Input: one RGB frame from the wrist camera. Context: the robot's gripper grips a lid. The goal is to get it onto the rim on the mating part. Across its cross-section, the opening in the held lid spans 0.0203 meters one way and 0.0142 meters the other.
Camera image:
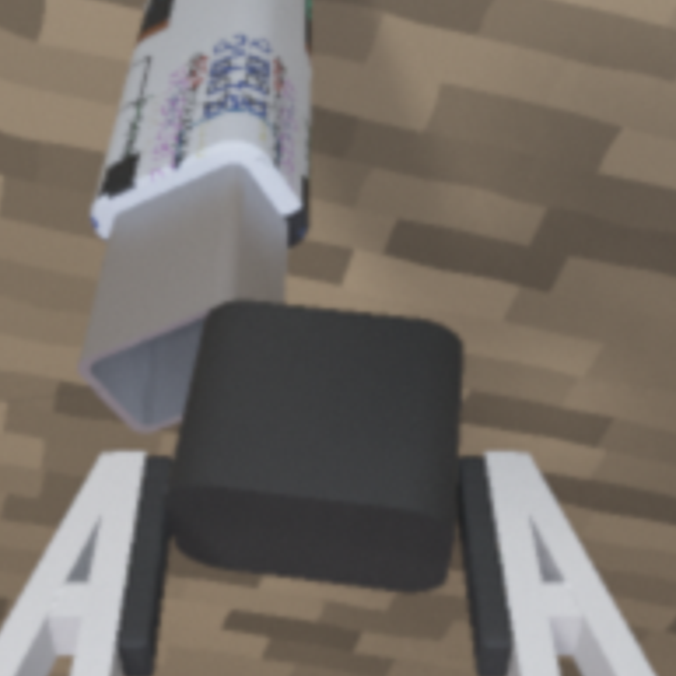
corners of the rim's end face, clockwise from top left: (70, 364), (226, 300), (289, 379), (138, 436)
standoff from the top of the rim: 5.4 mm
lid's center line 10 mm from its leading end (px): (320, 456)

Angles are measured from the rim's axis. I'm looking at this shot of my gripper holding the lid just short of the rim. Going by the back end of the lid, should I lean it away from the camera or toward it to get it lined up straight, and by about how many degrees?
Toward the camera, 13.9°

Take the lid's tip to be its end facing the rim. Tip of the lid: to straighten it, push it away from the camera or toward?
Away
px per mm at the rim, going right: 9.7
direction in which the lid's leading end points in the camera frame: [0.13, -0.73, 0.67]

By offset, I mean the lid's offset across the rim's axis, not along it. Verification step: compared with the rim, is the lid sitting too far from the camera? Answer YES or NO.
NO

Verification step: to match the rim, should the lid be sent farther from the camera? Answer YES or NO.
YES
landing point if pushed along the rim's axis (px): (332, 318)

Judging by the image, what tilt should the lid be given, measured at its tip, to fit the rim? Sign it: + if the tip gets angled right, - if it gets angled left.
-6.5°

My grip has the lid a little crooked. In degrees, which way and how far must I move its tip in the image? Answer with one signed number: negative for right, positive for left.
6.5°

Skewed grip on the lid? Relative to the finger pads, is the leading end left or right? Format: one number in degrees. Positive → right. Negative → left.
7.5
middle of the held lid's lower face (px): (333, 358)
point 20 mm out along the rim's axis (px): (157, 542)

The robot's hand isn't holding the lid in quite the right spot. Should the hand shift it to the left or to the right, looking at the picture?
It should shift it to the left.
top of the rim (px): (180, 372)
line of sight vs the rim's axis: 47.5 degrees
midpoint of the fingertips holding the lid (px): (315, 472)

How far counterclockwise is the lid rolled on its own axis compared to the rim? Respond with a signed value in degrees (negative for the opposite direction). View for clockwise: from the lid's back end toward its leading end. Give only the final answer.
-28.6
